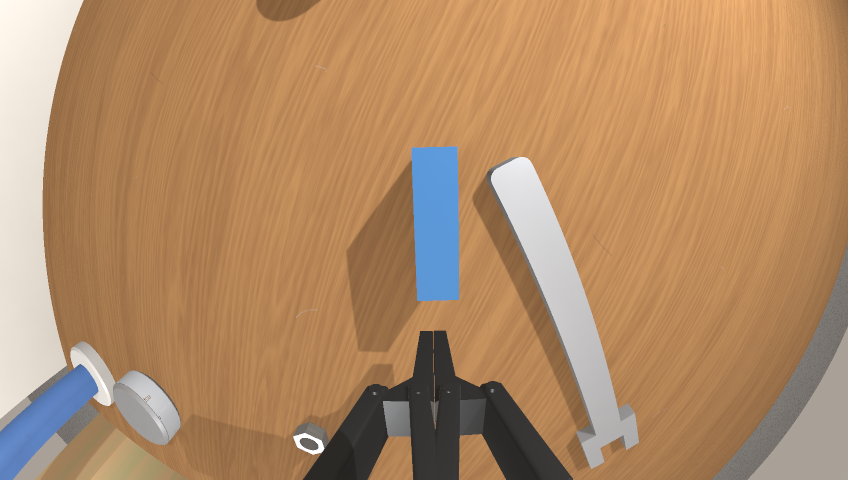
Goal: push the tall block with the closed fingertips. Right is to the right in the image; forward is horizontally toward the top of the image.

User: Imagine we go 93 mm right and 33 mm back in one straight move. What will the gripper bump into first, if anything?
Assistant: Nothing
